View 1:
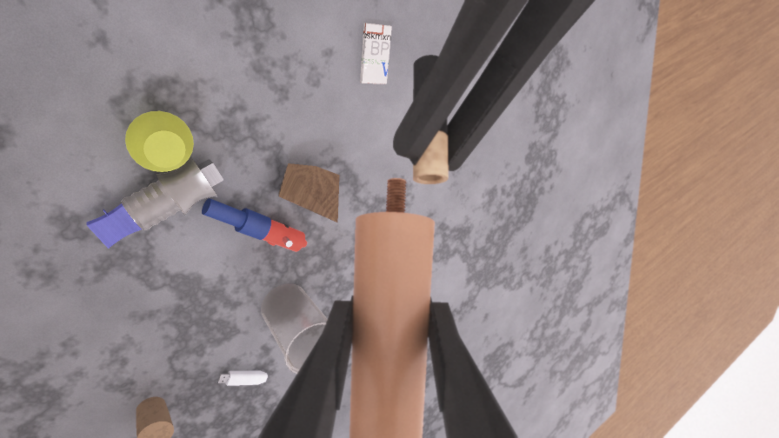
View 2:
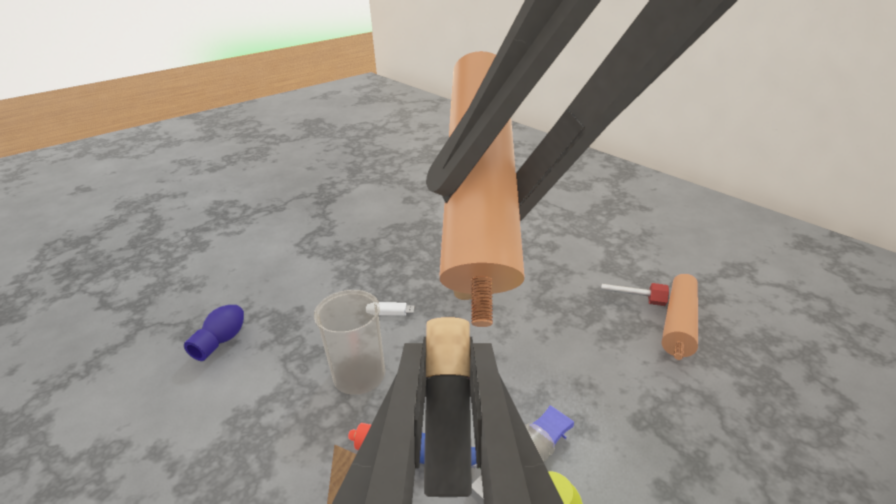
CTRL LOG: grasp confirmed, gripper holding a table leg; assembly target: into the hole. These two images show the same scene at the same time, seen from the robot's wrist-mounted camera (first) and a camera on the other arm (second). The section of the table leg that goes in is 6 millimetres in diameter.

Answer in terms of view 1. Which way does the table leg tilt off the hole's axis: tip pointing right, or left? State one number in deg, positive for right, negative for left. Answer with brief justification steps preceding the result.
Tip at x=396, y=180
50 mm back along its center line: x=389, y=350
If it were straight, that would be at x=394, y=351
The difference has a component of 5.2 px left
At about 3.57 px/mm, that's 5.2 / 3.57 = 1.5 mm
Its rear end leans asin(1.5 / 50) = 2° that way, so its tip points right
Final answer: 2
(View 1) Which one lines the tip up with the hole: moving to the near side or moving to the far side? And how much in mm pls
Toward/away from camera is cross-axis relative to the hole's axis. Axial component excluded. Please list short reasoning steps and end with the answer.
View 1: tip at x=396, y=180, hole at x=430, y=178
View 2: tip at x=482, y=324, hole at x=448, y=323
Let g be the gap along the axis, d the offset away from view 1's camera, and s the offset to the right in view 1
s ≈ -10.3 mm
In view 1 it looks 0.4 mm out along the axis: 0.95 g + 0.32 d + 0.01 s = 0.4
In view 2 it looks 9.1 mm across the axis (right is positive): -0.65 d - 0.76 s = 9.1
Solving: g = 1.2 mm, d = -2.0 mm
Final answer: Far side, 2.0 mm
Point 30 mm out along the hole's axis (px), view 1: x=430, y=276
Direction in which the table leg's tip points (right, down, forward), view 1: [0.05, -0.97, 0.23]
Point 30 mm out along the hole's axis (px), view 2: x=448, y=219
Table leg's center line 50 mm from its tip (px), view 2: x=480, y=167
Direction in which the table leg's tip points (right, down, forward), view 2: [-0.02, 0.91, -0.42]
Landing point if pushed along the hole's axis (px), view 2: x=482, y=328
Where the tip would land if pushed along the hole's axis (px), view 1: x=396, y=176
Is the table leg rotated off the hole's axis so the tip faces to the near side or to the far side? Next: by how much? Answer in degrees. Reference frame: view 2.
Near side, 1°
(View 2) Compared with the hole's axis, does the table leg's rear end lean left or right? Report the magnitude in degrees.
Right, 1°
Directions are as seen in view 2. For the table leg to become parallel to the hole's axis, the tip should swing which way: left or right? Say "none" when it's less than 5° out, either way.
none
